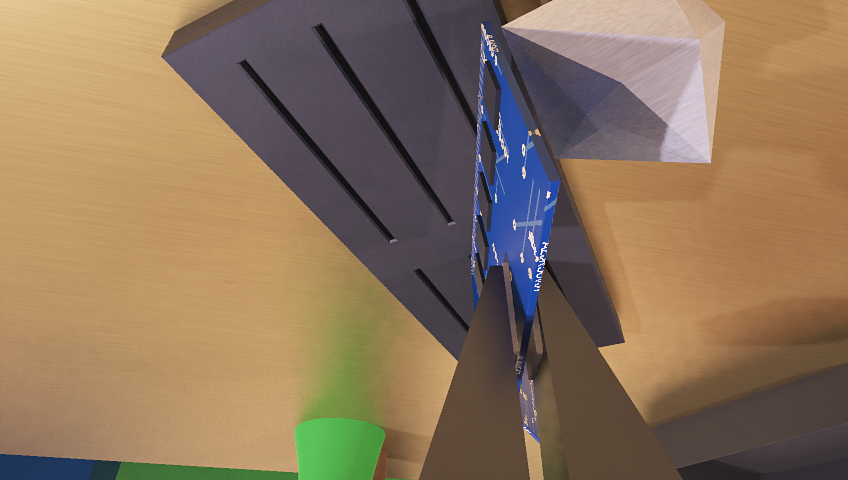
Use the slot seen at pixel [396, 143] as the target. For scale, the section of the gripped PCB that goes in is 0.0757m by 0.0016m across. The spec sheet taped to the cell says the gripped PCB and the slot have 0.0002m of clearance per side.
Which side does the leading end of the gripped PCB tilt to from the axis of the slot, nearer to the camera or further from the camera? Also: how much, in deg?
Further, 6°

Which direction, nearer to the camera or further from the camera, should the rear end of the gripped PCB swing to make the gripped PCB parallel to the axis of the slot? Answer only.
Further

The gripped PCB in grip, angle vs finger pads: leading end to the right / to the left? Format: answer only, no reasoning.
Left

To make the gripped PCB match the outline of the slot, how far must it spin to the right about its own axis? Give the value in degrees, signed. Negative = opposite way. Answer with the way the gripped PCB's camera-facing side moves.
-24

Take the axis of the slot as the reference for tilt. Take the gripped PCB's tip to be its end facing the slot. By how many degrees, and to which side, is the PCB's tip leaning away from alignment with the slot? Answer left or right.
6 degrees, left

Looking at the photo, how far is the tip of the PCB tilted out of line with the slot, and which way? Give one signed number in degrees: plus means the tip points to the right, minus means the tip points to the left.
-6°

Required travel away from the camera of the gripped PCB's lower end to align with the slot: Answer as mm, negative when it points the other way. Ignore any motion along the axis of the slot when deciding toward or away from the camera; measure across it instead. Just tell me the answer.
+2.2
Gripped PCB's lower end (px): [478, 166]
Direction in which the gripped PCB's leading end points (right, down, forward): [-0.11, -0.71, 0.70]
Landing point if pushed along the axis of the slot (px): [475, 136]
